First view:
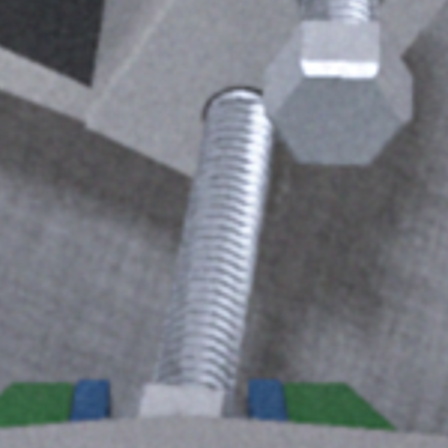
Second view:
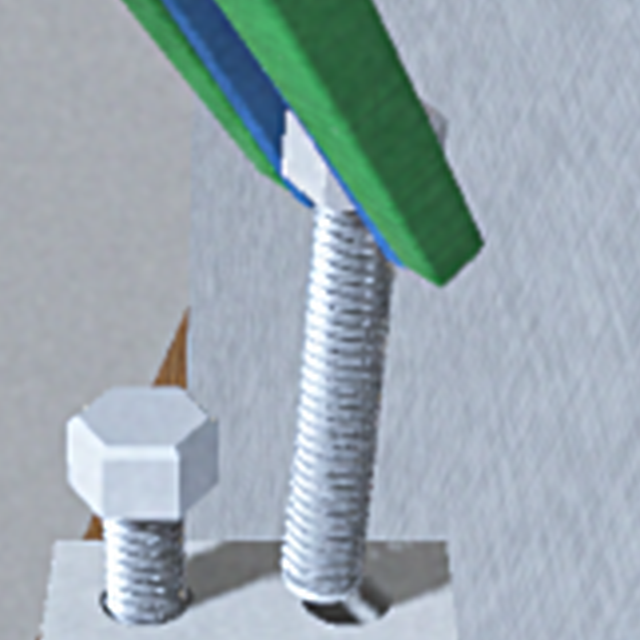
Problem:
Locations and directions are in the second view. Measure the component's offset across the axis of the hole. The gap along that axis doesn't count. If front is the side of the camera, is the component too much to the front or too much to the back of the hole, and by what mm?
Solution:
Too much to the front, 1 mm.
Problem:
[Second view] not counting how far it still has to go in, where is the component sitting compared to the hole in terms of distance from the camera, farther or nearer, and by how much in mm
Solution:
nearer, 1 mm
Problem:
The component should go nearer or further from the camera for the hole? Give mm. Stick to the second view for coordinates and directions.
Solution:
Further, 1 mm.
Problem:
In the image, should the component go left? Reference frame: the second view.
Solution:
No
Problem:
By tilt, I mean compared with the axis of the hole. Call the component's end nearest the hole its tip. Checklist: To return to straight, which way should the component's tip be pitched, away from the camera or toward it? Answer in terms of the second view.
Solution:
The tip should be pitched 2° toward the camera.
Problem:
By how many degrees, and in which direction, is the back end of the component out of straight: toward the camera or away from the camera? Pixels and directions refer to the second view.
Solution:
2°, toward the camera
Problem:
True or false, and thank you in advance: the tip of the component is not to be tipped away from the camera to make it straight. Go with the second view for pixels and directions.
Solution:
True
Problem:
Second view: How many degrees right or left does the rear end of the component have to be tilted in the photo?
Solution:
4° left.
